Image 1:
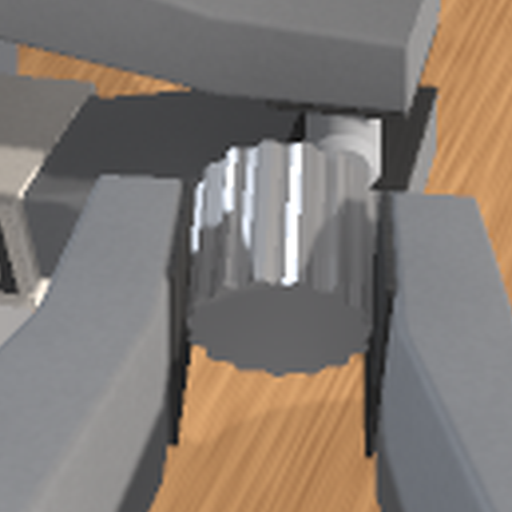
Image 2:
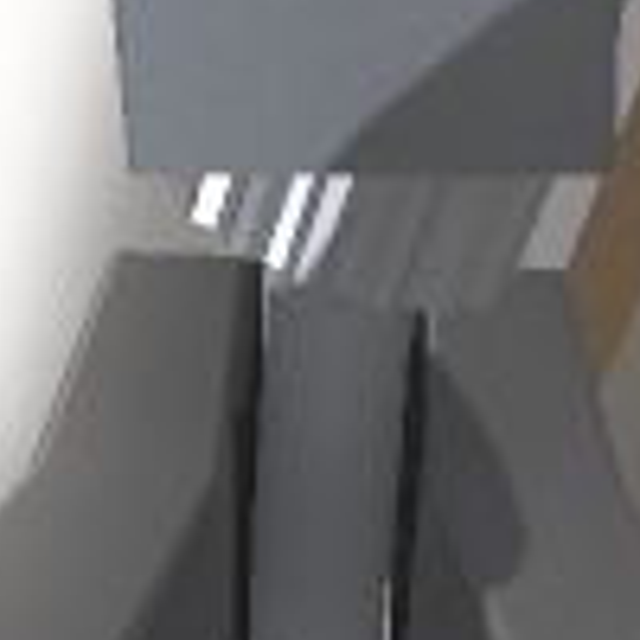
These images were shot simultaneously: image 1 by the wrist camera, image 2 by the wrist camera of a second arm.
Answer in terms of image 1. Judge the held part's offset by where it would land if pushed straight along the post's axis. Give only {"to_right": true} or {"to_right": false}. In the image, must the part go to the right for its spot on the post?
{"to_right": true}
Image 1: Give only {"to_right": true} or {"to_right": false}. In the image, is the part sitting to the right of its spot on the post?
{"to_right": false}
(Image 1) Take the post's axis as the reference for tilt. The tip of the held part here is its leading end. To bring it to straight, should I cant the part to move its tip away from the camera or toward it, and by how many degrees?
Tip away from the camera, 15°
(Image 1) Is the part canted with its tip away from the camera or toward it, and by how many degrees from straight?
Tip toward the camera, 15°
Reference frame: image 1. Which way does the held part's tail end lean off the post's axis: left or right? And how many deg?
0 degrees
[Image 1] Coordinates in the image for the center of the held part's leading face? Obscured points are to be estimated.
[285, 196]
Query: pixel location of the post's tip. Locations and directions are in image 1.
[342, 172]
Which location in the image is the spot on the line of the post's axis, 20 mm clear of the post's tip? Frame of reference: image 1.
[341, 303]
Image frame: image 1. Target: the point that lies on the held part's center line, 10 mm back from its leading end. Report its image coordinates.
[281, 277]
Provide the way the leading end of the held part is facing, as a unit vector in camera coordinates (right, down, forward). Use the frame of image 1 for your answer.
[0.05, -0.84, 0.53]
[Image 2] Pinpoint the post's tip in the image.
[343, 266]
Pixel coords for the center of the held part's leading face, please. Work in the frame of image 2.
[341, 229]
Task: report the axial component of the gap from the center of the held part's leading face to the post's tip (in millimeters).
4.2 mm
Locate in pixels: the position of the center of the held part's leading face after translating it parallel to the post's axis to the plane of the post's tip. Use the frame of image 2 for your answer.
[335, 304]
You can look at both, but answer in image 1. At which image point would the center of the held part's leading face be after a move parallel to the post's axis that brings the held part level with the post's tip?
[287, 171]
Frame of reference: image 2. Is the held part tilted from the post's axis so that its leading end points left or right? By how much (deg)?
left, 15 degrees
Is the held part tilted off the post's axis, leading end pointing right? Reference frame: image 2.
no
